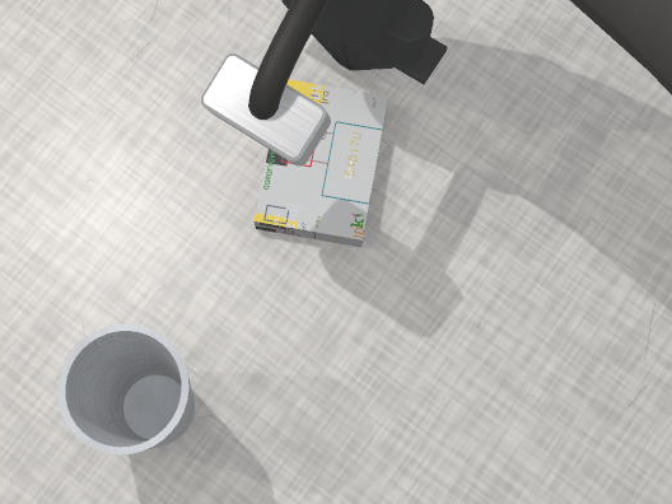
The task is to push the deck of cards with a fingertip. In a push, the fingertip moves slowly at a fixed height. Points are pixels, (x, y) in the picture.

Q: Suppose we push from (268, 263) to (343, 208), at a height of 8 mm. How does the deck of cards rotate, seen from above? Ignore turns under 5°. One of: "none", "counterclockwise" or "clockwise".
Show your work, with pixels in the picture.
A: In the picture, it goes mostly right.
The center of mass is at (322, 162).
The push's line passes below the center of mass.
Pushing right, below the center of mass, turns it counterclockwise.
Answer: counterclockwise
